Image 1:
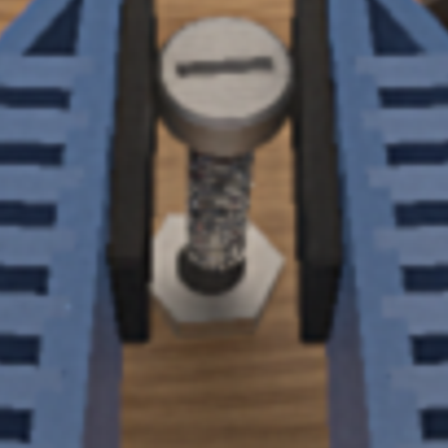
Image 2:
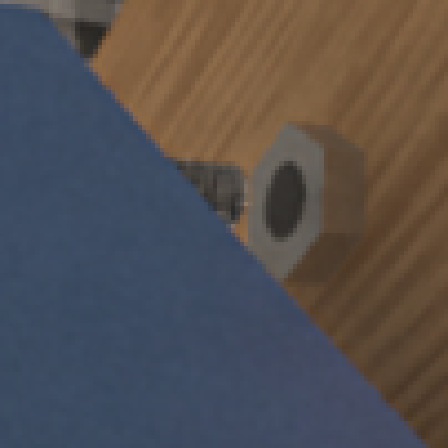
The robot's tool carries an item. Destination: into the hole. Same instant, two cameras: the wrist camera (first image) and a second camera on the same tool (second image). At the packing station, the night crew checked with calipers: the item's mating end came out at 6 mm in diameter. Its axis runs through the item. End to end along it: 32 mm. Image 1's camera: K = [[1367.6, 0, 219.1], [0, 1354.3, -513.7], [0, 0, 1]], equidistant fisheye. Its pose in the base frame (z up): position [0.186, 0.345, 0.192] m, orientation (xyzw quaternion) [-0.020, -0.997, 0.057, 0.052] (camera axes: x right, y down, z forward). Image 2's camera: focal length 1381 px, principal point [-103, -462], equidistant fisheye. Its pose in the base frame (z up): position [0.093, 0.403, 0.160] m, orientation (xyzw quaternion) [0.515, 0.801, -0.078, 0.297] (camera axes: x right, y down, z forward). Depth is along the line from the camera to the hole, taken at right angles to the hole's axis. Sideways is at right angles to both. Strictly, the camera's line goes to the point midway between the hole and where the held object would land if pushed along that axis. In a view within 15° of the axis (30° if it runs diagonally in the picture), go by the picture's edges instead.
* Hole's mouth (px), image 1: [210, 265]
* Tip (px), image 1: [215, 245]
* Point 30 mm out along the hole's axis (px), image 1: [217, 112]
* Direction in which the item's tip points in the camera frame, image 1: [-0.03, 0.86, 0.51]
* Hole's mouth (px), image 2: [284, 201]
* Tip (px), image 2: [233, 197]
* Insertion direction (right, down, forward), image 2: [0.96, 0.26, 0.14]
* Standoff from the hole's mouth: 5.5 mm
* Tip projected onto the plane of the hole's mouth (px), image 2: [287, 202]
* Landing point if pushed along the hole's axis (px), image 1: [214, 268]

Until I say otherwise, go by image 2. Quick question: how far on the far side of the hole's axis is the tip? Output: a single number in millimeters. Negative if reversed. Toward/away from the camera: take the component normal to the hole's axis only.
-0.5

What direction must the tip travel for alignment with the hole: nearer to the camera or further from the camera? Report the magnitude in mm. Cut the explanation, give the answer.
0.5 mm further

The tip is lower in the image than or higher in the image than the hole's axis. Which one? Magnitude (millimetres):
0.1 mm lower

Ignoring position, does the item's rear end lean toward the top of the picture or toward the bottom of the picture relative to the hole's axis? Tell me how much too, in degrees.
0 degrees

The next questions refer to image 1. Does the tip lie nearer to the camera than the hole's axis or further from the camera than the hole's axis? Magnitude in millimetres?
0.4 mm nearer
